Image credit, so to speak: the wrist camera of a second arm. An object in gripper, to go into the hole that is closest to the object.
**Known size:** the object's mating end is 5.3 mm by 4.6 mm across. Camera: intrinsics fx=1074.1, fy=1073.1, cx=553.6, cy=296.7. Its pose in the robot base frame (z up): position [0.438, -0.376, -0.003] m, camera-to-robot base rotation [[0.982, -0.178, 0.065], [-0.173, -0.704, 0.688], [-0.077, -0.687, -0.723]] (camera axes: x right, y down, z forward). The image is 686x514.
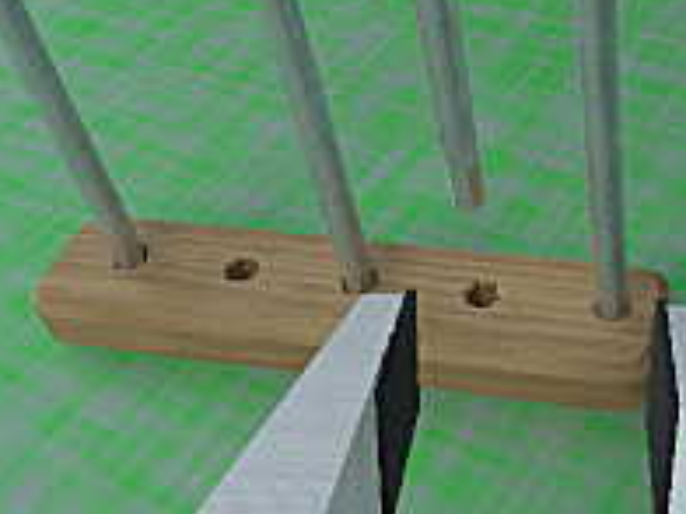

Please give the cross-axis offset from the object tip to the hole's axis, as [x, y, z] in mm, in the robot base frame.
[-0.3, -0.6, 0.0]

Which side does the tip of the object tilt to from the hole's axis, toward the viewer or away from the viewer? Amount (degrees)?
away, 10.0°

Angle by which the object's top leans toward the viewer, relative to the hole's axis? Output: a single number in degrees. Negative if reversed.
10.0

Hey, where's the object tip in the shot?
(468, 200)

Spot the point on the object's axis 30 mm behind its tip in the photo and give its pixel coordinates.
(443, 51)

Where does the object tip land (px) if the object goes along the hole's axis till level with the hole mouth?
(484, 290)

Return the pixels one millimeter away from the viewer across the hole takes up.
4.4

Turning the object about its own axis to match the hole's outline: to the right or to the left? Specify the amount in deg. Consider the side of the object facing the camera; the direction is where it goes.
Can't tell exactly from this view: probably between 14.0° left and 22.0° right. A closer look or another angle would help.

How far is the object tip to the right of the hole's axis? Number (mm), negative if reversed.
0.3

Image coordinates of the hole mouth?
(482, 293)

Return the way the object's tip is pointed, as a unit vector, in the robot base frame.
[-0.01, 0.17, -0.98]

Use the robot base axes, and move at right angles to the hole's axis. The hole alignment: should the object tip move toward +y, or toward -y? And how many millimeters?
-y, 0.6 mm
